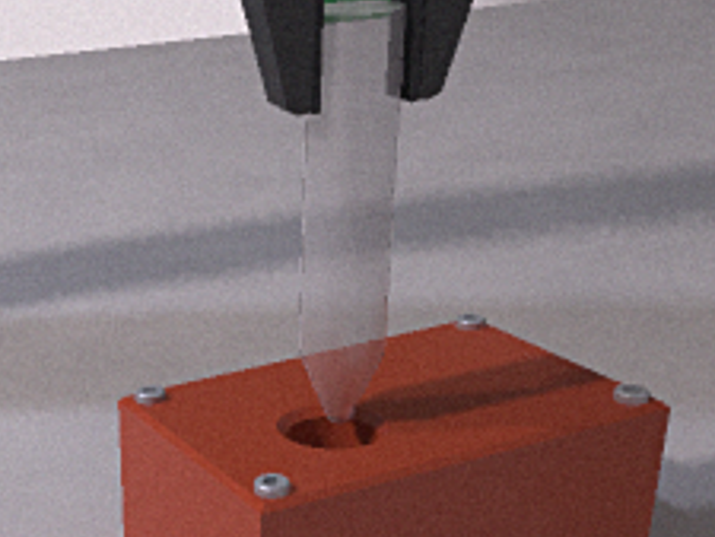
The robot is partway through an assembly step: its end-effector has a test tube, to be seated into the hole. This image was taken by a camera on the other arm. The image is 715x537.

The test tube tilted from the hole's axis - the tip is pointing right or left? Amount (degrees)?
0°
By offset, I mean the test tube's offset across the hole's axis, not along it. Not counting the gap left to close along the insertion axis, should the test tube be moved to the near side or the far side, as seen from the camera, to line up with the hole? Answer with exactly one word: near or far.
near
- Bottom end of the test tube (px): (338, 419)
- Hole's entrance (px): (332, 425)
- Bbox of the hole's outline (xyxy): [286, 408, 379, 444]
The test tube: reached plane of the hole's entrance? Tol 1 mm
Yes
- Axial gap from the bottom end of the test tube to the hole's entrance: 0.1 mm
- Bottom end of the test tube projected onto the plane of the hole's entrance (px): (338, 419)
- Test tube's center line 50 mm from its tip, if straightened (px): (348, 181)
